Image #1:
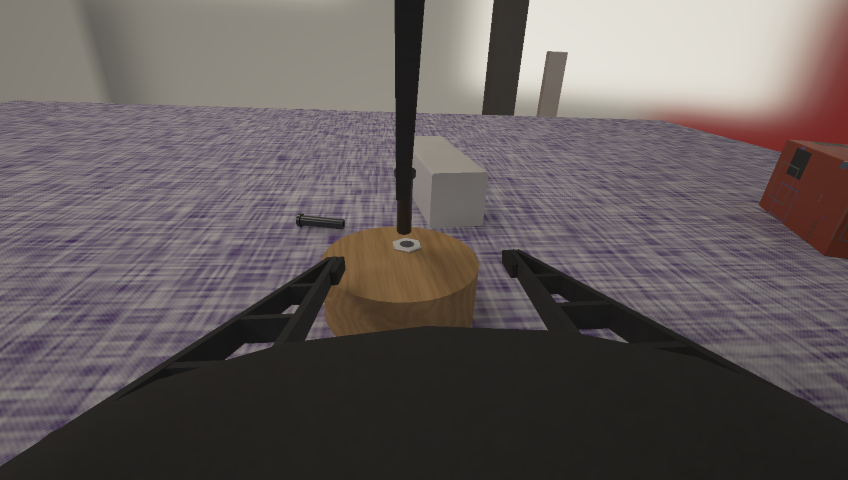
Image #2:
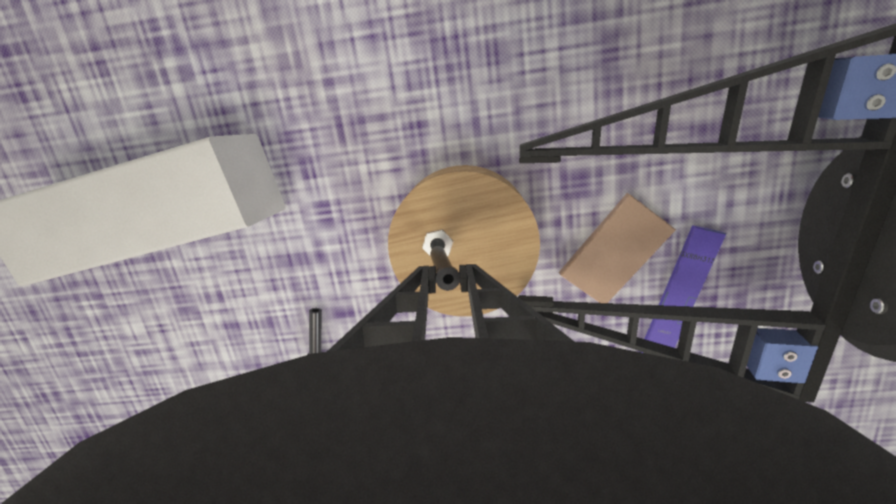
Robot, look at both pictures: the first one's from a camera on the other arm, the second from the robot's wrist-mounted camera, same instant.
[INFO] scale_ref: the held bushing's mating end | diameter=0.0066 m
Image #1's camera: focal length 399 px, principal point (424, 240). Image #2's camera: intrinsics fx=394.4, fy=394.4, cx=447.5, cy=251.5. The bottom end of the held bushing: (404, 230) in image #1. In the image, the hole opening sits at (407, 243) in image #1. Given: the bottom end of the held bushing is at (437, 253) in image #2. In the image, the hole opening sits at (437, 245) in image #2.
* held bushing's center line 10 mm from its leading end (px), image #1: (404, 211)
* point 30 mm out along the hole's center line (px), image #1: (408, 180)
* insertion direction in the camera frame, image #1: [-0.04, 0.90, 0.43]
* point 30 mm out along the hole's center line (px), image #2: (431, 269)
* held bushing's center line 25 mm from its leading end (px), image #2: (446, 274)
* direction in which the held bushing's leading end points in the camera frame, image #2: [-0.15, -0.30, 0.94]
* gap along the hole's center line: 6.9 mm
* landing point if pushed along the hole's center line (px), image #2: (438, 248)
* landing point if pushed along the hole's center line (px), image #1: (403, 244)

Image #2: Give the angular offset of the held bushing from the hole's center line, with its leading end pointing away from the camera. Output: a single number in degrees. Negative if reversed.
3

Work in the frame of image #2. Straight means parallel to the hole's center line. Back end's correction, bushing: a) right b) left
b

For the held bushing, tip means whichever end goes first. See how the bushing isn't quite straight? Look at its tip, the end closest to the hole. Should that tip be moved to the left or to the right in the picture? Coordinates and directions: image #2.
Right

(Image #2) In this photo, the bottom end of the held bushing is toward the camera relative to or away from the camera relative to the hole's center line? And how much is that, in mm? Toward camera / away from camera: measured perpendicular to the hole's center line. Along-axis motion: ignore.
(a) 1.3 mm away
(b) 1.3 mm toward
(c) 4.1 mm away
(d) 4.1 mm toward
a

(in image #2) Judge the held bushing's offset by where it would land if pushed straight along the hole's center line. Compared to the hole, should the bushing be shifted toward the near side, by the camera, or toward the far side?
Toward the near side, 1.3 mm.
